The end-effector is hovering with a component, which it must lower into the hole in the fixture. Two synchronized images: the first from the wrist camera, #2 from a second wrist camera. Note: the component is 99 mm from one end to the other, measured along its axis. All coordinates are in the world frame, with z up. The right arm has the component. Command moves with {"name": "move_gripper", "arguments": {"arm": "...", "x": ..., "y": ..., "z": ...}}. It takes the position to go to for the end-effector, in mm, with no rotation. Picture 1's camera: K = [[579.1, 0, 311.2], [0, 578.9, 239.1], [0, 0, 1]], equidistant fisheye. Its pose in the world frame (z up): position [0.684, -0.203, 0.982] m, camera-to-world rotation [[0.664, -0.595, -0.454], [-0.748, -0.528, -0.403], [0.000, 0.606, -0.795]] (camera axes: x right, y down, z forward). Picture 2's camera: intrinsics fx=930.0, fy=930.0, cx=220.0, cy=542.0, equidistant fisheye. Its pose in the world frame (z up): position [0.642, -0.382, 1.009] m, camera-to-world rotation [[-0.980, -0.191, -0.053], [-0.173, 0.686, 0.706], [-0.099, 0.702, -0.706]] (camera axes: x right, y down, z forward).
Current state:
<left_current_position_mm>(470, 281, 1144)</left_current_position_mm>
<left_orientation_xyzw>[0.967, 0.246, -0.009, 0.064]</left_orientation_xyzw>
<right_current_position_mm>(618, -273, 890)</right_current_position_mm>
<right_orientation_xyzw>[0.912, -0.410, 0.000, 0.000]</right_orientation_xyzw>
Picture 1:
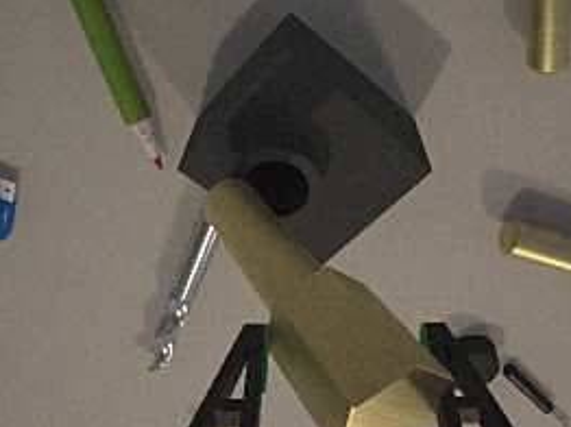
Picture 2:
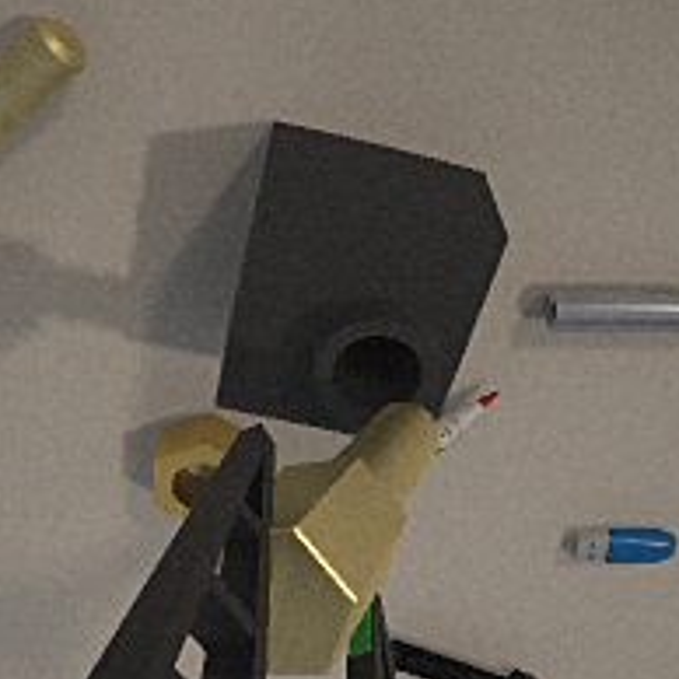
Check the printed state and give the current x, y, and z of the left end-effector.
(470, 281, 1144)
